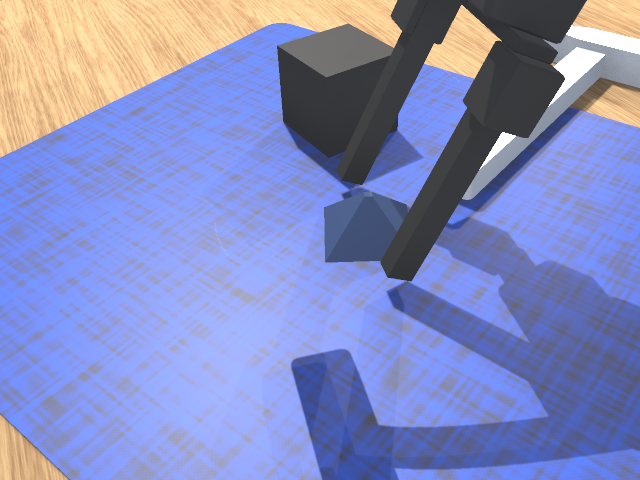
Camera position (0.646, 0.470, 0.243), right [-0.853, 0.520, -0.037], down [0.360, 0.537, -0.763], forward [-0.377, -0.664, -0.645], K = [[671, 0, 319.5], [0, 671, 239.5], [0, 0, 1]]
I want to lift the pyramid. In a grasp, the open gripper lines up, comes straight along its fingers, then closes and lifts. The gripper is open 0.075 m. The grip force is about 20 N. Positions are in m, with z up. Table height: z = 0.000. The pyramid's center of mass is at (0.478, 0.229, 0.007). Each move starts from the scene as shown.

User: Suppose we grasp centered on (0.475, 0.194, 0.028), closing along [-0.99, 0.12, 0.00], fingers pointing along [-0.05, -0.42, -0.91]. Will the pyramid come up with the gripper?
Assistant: No

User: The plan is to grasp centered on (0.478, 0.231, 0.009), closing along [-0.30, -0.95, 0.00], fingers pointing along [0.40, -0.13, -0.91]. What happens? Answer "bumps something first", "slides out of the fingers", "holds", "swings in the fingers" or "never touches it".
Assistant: slides out of the fingers
